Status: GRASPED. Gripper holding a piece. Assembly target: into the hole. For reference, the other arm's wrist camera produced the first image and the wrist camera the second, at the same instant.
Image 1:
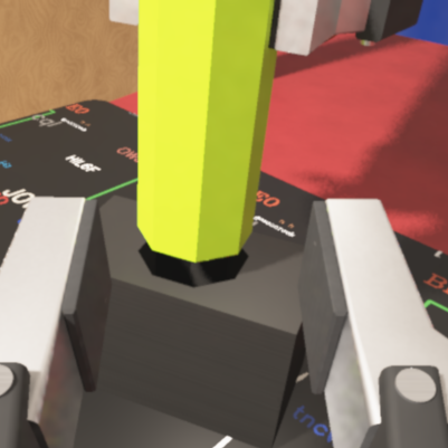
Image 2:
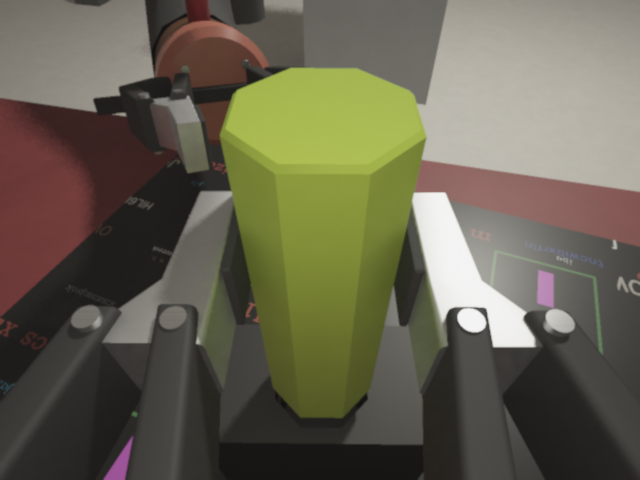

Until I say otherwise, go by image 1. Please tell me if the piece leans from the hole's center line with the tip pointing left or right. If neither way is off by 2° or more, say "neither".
neither
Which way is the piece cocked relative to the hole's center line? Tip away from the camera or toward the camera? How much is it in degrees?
0°
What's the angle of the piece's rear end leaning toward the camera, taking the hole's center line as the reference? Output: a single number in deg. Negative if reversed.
0
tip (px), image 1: [195, 231]
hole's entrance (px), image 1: [193, 253]
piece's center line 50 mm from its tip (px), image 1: [205, 91]
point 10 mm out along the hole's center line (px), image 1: [195, 230]
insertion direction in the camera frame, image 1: [-0.07, 0.81, 0.59]
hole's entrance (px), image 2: [321, 380]
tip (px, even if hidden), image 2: [321, 370]
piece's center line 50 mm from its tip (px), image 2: [322, 297]
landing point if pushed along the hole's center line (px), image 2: [321, 380]
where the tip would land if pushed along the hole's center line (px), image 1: [193, 253]
